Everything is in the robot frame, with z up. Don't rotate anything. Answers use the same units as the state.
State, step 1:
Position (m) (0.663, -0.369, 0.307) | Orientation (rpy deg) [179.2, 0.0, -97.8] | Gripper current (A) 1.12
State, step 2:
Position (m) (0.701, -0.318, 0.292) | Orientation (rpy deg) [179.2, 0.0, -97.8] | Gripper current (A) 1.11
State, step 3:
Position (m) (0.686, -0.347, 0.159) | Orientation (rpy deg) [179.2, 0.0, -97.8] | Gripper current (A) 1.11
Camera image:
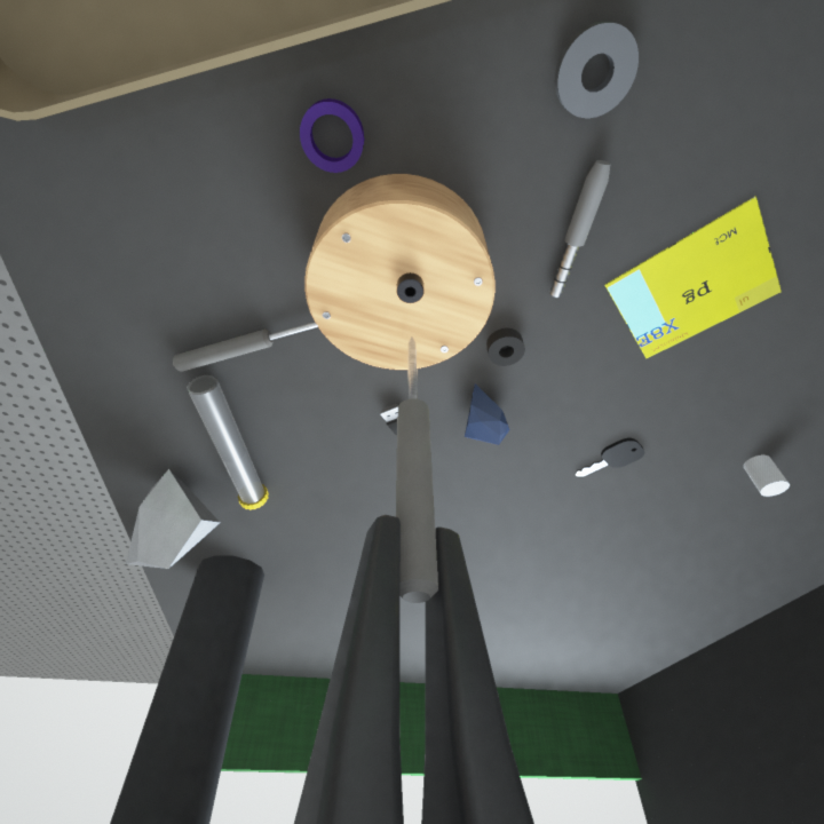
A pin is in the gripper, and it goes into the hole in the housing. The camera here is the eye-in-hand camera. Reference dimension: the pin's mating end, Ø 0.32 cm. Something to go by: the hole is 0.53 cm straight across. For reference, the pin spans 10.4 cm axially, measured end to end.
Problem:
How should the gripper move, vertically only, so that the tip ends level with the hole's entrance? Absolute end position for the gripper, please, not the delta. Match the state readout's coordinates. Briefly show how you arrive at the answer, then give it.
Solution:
Now at (0.686, -0.347, 0.159)
Move by (0.000, 0.000, -0.034)
x: 0.686 + 0.000 = 0.686
y: -0.347 + 0.000 = -0.347
z: 0.159 - 0.034 = 0.125
=> (0.686, -0.347, 0.125)
